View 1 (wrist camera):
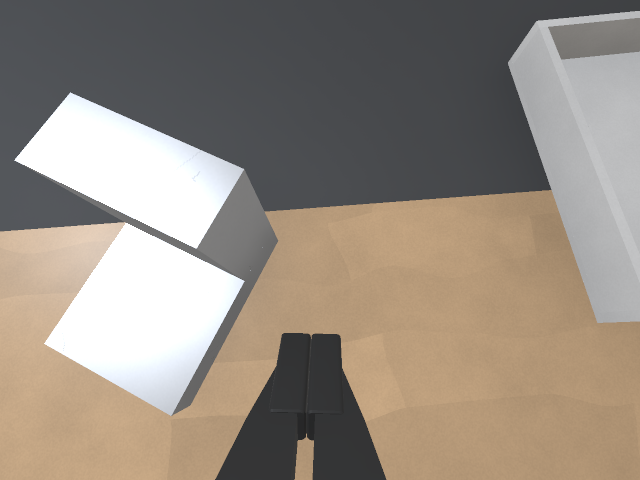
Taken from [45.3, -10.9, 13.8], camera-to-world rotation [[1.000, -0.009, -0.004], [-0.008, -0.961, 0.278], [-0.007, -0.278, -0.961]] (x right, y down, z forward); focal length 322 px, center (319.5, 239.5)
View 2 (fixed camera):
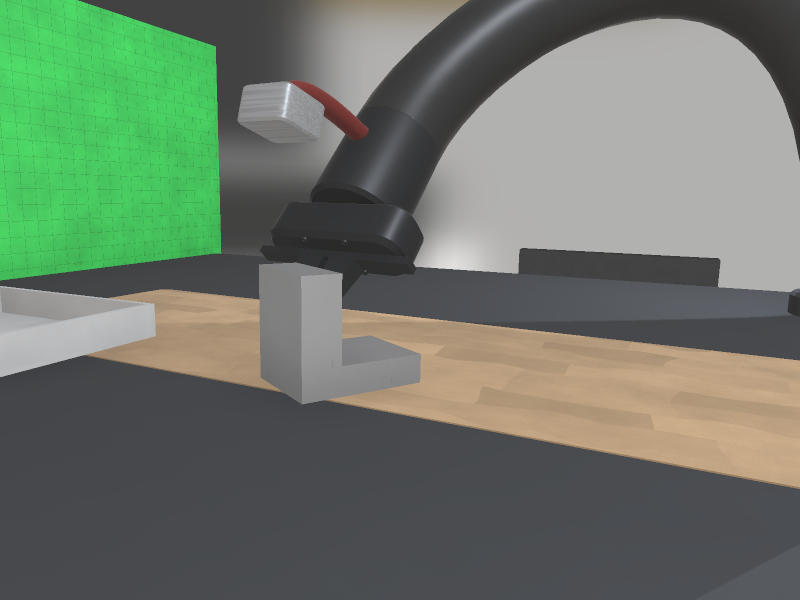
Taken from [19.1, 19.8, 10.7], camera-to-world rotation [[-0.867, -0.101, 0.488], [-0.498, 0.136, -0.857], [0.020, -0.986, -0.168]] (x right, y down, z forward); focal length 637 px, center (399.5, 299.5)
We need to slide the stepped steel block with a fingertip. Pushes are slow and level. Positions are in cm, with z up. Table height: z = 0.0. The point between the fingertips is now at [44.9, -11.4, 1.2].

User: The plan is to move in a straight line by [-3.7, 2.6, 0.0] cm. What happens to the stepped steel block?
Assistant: It slides along with almost no turn.
